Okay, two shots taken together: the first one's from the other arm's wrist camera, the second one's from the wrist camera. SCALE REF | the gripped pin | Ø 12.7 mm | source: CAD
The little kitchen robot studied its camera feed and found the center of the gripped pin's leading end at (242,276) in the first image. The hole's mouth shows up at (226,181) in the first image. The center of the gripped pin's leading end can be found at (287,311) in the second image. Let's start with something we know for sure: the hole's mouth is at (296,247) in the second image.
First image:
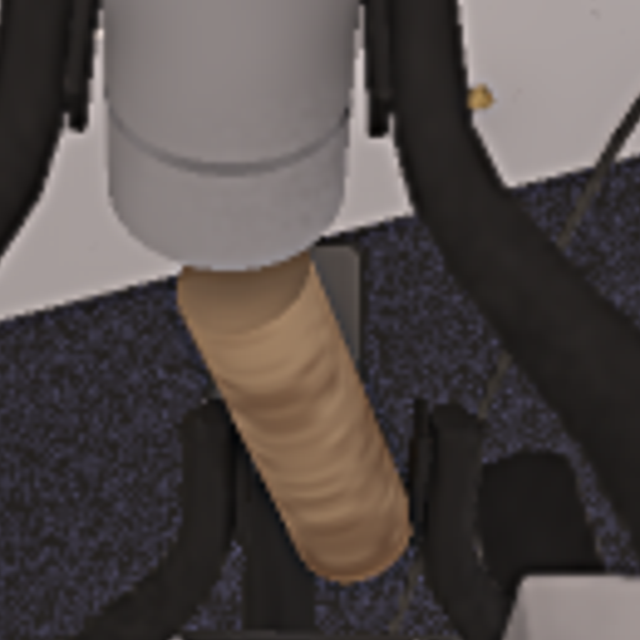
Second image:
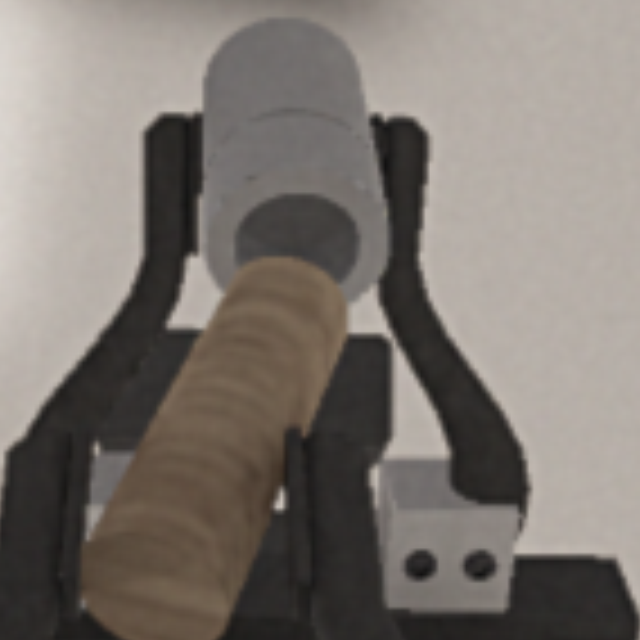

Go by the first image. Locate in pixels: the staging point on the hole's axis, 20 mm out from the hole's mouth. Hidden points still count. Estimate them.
(222,335)

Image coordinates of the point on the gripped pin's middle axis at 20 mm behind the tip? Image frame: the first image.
(301,408)

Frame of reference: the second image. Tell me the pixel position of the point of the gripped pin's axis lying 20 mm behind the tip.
(227,434)

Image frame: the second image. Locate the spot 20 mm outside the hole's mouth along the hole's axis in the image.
(307,362)

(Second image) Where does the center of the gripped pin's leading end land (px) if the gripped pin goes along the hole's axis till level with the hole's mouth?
(281,236)

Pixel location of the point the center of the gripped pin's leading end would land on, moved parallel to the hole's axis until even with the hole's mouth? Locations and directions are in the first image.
(246,170)

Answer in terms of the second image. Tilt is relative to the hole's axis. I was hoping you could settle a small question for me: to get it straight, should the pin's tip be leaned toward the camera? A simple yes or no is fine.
Yes

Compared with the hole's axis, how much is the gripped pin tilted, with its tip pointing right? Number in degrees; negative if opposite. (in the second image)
+18

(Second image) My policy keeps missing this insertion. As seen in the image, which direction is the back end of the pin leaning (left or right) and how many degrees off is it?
Left, 18 degrees
